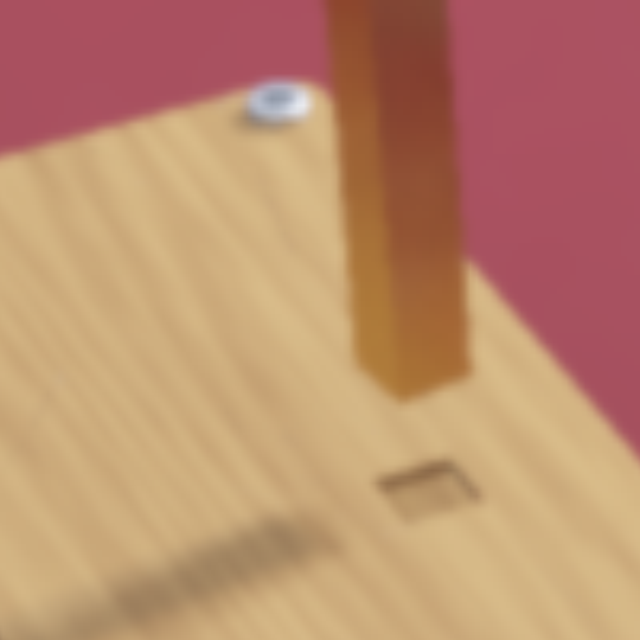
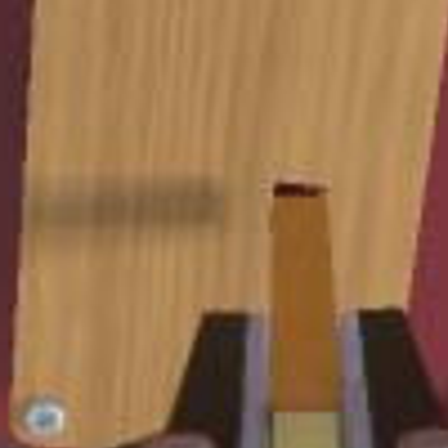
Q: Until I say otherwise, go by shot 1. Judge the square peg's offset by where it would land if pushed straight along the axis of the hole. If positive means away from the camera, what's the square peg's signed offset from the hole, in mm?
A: +2 mm

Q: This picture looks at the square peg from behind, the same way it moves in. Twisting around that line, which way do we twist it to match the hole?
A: Clockwise.

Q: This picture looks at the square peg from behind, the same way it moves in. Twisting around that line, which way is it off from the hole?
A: Counterclockwise.

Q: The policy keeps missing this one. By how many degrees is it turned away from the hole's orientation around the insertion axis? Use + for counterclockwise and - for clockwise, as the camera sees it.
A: 8°
